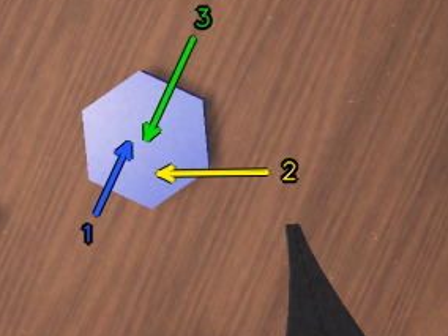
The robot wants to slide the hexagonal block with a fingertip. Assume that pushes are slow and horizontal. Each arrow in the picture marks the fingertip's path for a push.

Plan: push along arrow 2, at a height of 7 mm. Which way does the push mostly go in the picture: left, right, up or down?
left

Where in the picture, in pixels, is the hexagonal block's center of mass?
[148, 138]

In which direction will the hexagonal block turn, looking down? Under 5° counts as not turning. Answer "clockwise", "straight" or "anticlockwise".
clockwise
